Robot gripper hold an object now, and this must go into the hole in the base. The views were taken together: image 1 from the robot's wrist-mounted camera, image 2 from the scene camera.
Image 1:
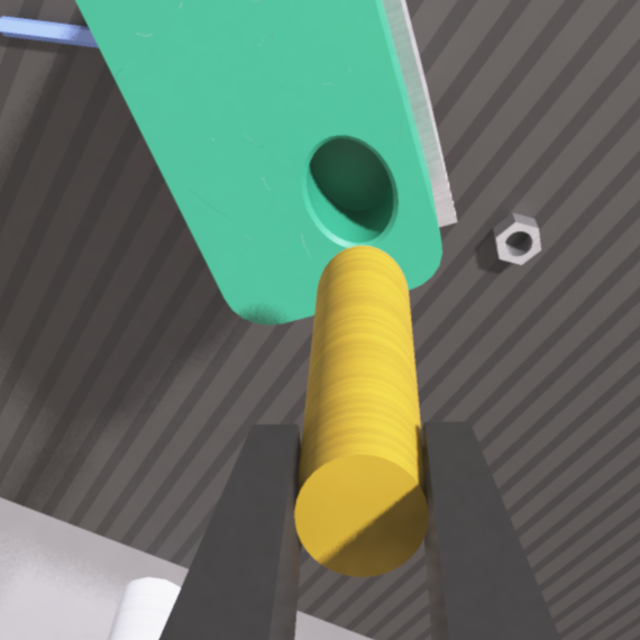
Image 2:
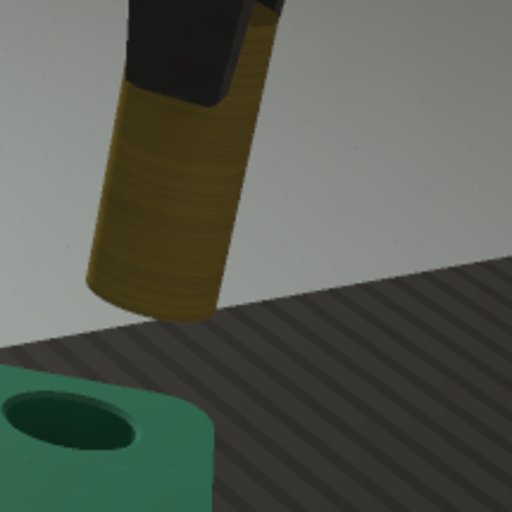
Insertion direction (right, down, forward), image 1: [-0.02, -0.61, 0.79]
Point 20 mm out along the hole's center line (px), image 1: (348,237)
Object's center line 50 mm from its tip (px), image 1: (362,492)
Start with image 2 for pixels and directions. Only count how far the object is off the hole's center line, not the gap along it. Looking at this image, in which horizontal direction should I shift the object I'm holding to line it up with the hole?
To the left.
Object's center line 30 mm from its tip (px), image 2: (180,141)
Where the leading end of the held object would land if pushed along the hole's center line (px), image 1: (363,234)
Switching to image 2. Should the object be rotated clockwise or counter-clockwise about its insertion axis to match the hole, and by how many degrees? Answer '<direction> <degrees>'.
counter-clockwise 16
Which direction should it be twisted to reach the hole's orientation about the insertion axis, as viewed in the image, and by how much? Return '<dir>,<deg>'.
counterclockwise,16
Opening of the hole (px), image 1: (350,194)
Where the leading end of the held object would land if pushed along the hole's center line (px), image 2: (123,430)
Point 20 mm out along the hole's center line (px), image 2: (89,326)
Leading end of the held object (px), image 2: (150,294)
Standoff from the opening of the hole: 28.6 mm
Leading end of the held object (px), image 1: (362,301)
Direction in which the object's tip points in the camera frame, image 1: [-0.02, -0.61, 0.79]
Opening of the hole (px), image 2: (71,420)
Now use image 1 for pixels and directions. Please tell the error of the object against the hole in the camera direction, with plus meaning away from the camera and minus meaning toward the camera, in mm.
+9.3 mm
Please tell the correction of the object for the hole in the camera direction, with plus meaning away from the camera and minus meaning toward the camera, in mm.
-9.3 mm
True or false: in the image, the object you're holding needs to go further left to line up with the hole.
True
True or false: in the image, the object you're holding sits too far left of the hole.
False
